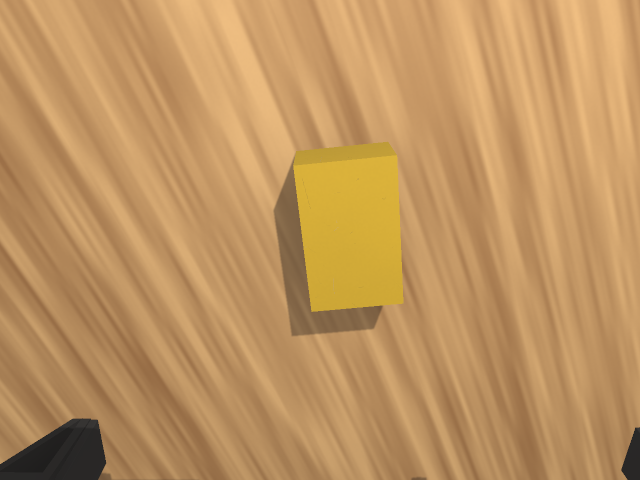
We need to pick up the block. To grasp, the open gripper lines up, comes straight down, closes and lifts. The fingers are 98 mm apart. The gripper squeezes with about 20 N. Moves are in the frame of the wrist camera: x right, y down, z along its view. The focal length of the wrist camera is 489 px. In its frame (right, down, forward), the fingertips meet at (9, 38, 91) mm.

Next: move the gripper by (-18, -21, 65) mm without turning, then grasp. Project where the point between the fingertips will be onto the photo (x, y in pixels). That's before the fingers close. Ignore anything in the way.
(290, 295)

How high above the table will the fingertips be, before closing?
6 mm

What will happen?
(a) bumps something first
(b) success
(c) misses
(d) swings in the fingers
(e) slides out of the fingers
e

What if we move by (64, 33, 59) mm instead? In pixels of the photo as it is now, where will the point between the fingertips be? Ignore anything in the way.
(558, 472)

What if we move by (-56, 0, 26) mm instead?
(123, 398)

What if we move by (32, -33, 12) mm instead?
(511, 262)

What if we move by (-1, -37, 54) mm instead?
(347, 245)

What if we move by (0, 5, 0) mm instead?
(366, 470)
